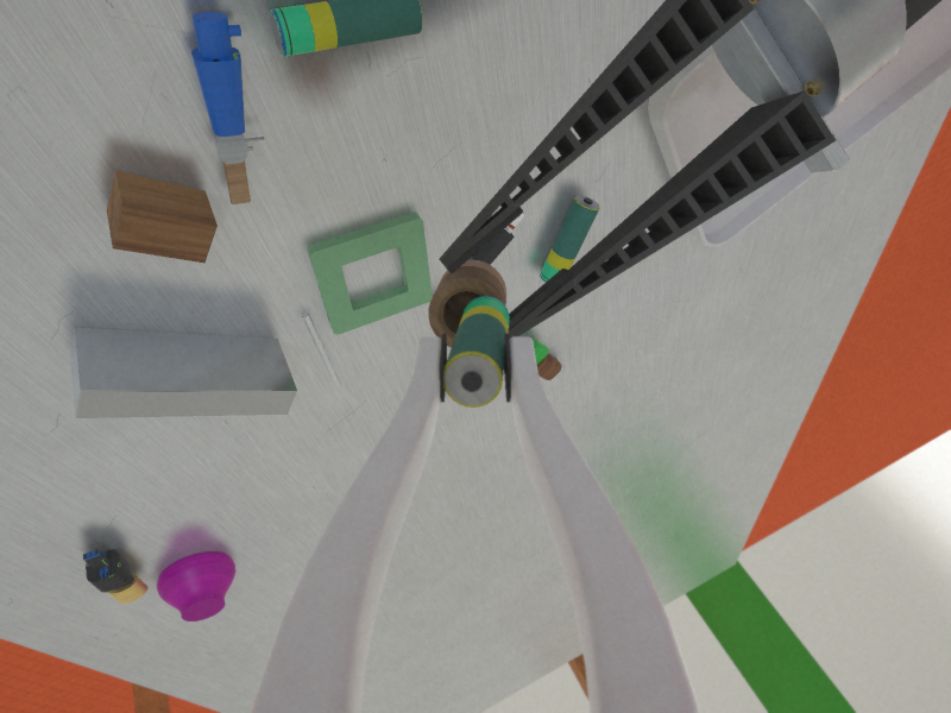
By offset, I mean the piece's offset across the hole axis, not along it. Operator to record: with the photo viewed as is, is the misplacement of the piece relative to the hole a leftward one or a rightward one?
Rightward

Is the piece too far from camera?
No
